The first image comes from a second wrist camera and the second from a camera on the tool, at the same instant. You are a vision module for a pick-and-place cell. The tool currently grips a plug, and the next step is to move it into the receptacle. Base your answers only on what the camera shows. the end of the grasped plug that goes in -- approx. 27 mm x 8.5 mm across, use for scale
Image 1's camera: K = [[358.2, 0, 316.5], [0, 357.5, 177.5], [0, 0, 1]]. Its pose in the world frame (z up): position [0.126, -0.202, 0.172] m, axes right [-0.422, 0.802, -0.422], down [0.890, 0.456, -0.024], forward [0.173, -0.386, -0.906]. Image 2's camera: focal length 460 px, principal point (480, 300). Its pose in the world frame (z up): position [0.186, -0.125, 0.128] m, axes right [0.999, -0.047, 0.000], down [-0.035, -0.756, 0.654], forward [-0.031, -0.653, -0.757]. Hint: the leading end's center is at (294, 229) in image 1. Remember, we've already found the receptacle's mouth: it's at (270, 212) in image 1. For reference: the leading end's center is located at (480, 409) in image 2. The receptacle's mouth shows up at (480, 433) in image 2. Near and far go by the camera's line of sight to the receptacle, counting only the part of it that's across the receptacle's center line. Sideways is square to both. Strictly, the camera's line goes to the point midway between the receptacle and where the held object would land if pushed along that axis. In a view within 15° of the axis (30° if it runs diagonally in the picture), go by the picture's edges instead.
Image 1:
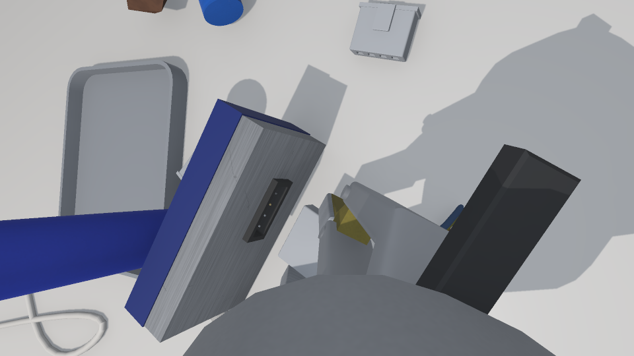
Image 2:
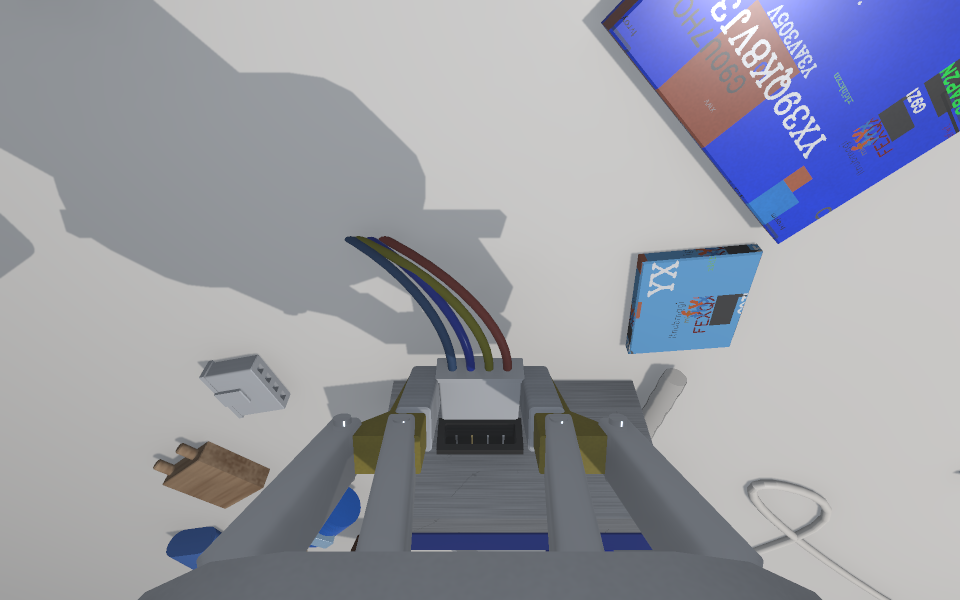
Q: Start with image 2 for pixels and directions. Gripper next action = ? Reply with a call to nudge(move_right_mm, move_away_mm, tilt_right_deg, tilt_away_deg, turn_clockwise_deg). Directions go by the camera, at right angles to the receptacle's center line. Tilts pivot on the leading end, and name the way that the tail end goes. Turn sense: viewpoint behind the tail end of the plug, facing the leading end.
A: nudge(0.0, 0.0, 0, 0, 0)
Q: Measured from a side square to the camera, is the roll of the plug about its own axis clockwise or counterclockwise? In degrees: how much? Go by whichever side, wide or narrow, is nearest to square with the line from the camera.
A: 0°
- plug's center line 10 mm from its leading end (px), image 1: (312, 242)
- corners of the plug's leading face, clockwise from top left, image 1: (304, 204), (312, 204), (286, 253), (276, 256)
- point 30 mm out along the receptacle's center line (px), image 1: (320, 248)
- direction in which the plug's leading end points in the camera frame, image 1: [-0.78, -0.50, 0.38]
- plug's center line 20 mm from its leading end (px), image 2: (480, 373)
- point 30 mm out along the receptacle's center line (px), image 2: (480, 383)
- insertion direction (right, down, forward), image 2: [0.00, 0.76, 0.65]
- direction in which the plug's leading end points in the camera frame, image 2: [0.00, 0.76, 0.65]
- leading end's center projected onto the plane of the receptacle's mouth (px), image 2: (480, 433)
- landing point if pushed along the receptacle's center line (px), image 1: (270, 212)
